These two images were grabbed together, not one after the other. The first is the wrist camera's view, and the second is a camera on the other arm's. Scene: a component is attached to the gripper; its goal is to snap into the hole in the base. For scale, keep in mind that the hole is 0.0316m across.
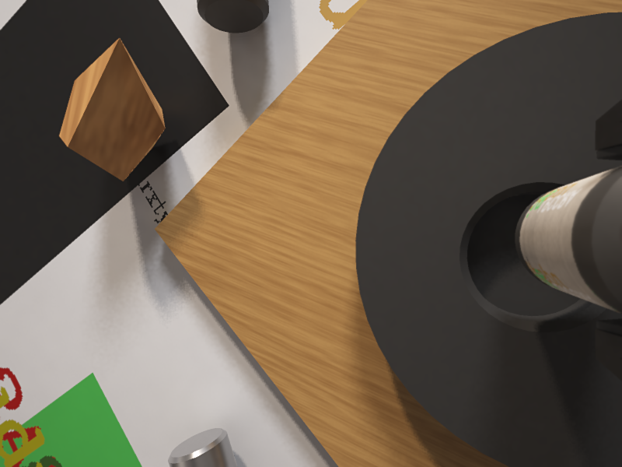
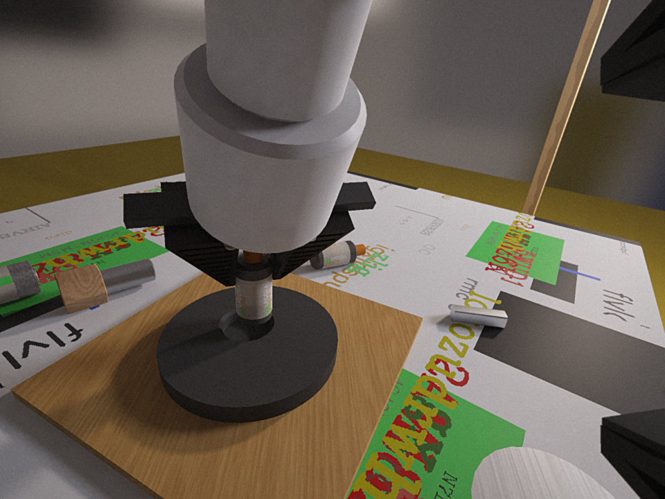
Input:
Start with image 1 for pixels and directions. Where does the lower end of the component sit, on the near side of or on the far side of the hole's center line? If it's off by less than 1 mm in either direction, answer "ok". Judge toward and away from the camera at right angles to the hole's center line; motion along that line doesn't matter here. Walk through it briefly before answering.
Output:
Image 1: leading end at (569, 238), hole at (539, 257)
Image 2: leading end at (254, 316), hole at (246, 322)
Let g be the gap along the axis, d the offset away from image 1's camera, and s the offset downward in image 1
s ≈ -4.9 mm
In image 1 it looks 4.6 mm out along the axis: 0.27 g + 0.96 d + 0.08 s = 4.6
In image 2 it looks 3.6 mm out along the axis: 0.78 g - 0.63 d - 0.01 s = 3.6
Solving: g = 7.1 mm, d = 3.2 mm
Answer: far side

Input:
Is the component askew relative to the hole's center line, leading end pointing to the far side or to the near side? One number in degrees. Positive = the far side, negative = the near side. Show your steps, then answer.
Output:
Leading end at (569, 238)
20 mm back along its center line: (615, 239)
If it were straight, that would be at (615, 240)
The difference has a component of 0.1 px to the near side
At about 7.09 px/mm, that's 0.1 / 7.09 = 0.0 mm
Its rear end leans asin(0.0 / 20) = 0° that way
Answer: 0

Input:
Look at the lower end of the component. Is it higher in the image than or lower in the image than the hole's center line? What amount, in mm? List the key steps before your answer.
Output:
Leading end at (569, 238), hole at (539, 257)
Gap along the axis ≈ 7.1 mm
Pushed straight in, it lands at (557, 238)
Its miss has a component of 20.7 px toward the top of the picture
Scale that way ≈ 4.24 px/mm
Offset = 20.7 / 4.24 = 4.9 mm
Answer: 4.9 mm higher
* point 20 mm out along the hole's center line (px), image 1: (572, 263)
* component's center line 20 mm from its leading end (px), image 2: (253, 290)
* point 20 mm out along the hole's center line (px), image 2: (245, 297)
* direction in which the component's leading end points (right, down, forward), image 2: [-0.08, 0.88, 0.46]
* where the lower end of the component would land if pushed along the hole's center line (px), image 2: (254, 325)
